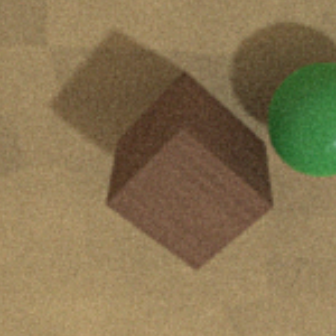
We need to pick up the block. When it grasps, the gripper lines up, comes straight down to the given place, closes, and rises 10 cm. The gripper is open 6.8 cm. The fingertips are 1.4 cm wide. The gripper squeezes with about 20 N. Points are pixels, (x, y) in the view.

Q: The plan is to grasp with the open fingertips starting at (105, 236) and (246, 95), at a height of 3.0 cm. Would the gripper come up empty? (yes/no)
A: no
